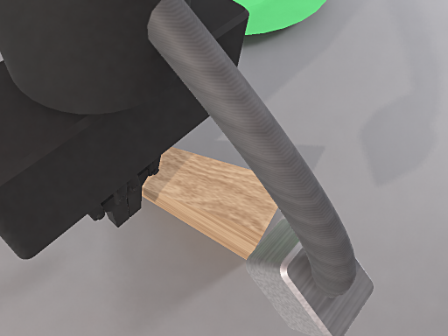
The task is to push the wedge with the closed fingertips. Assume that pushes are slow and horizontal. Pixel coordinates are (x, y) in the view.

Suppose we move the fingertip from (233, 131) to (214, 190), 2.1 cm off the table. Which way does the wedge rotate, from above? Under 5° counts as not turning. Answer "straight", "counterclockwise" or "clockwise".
straight
